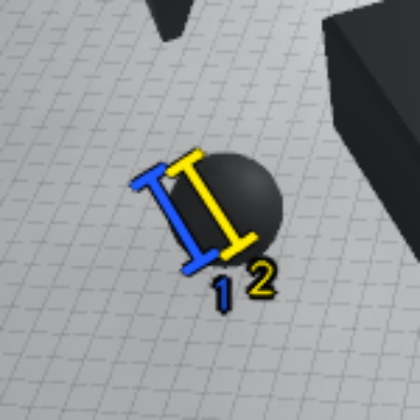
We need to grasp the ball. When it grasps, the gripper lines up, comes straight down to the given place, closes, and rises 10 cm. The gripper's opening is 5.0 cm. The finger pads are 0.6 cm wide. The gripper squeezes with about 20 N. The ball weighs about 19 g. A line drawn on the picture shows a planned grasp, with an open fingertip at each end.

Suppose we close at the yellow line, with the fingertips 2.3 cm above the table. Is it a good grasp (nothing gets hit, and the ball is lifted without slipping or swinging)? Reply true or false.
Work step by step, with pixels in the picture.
Open fingertips: (184, 163) and (239, 246)
Way in: clear.
The fingers overlap it by 1.7 cm from their tips.
Width at the pads: 3.7 cm
Once gripped, the pads press on it about 10° from head-on.
Weight: about 19 g
Center of mass: (225, 210), 0.4 cm horizontally from the middle of where it's gripped
The pads can hold that.
Answer: true
